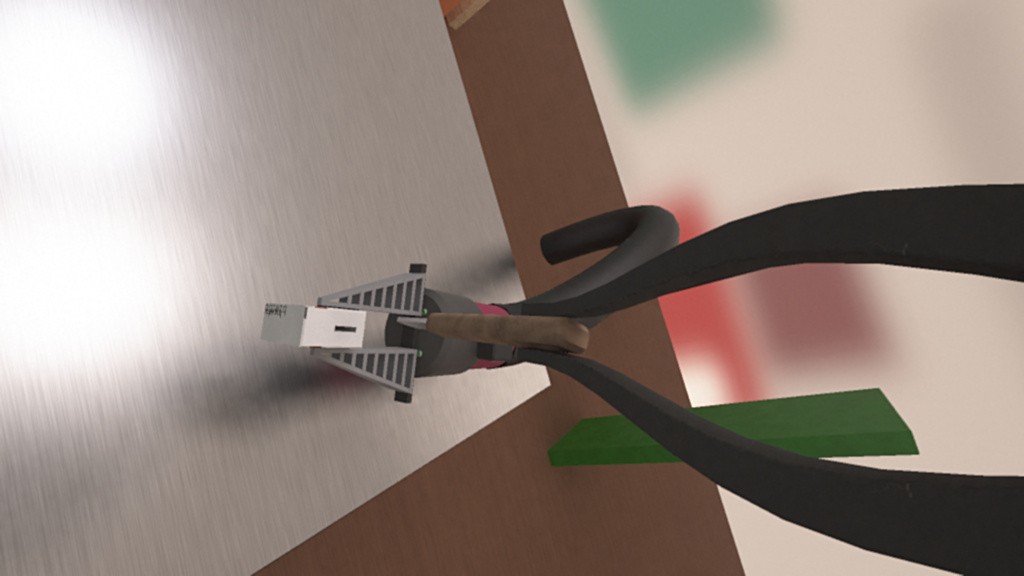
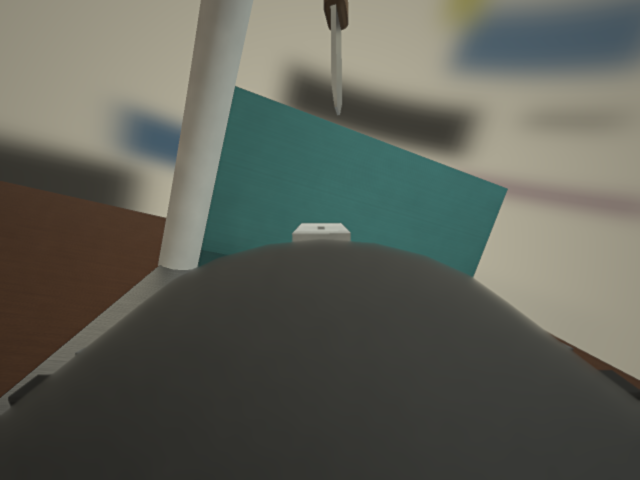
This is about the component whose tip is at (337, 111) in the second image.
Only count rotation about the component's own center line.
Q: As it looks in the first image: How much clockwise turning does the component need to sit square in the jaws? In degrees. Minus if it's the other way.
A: -15
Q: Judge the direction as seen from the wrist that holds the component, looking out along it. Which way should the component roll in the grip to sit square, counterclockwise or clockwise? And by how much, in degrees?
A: counterclockwise, 15°
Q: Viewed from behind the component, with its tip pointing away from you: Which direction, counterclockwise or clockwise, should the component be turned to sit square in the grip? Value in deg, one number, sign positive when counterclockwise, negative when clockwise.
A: 15
